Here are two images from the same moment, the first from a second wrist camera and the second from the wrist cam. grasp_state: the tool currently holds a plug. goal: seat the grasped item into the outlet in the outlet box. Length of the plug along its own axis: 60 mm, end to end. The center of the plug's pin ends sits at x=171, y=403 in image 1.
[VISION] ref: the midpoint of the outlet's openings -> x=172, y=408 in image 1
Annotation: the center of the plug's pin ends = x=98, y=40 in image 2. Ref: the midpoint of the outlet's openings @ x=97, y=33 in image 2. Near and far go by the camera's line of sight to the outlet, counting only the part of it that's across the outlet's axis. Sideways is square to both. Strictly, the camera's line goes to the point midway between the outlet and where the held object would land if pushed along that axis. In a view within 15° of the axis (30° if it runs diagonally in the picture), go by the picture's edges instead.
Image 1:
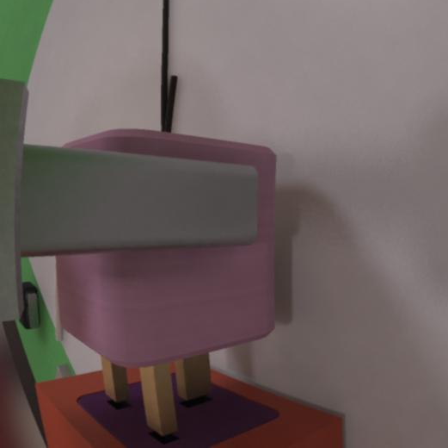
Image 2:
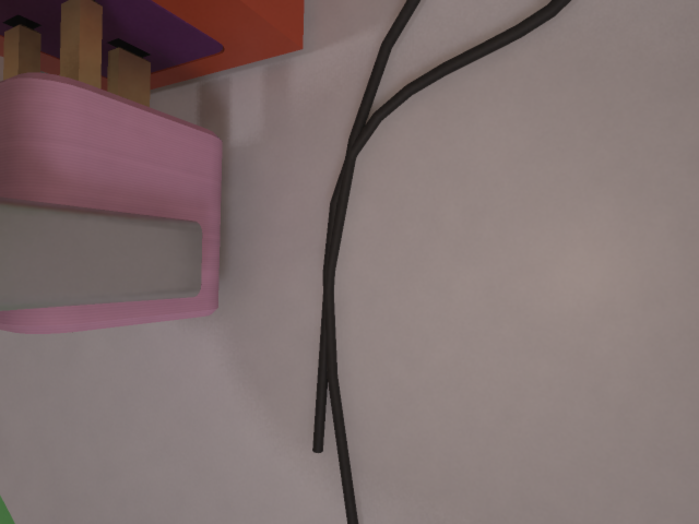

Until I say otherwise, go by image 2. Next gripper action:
It's lined up and straight, so slide it straight in.
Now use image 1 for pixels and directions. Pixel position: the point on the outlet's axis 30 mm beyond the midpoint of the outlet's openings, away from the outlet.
x=162, y=287
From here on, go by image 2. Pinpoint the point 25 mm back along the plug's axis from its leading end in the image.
x=95, y=154
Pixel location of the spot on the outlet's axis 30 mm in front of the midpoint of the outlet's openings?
x=94, y=170
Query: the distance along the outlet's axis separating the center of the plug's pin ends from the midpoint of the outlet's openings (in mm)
1
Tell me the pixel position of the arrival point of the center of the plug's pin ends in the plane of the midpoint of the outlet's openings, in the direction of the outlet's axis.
x=98, y=33
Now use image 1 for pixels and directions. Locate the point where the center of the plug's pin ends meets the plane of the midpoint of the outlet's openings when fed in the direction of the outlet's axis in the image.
x=172, y=408
